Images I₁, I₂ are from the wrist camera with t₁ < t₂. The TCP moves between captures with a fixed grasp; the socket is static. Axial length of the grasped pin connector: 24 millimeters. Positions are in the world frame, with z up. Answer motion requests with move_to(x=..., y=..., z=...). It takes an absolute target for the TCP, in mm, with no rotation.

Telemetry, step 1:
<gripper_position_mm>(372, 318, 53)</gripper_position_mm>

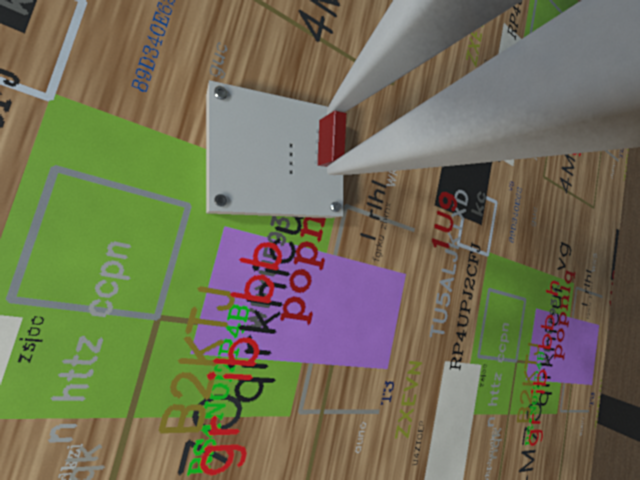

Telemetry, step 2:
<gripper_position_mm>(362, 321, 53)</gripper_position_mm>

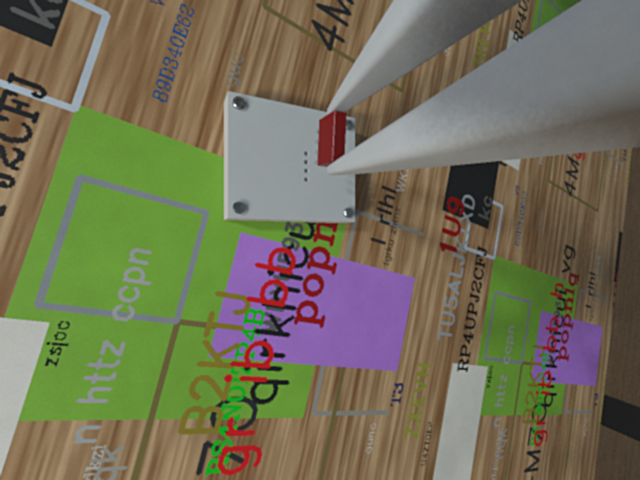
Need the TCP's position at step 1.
(372, 318, 53)

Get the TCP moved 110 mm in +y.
move_to(x=362, y=431, z=53)
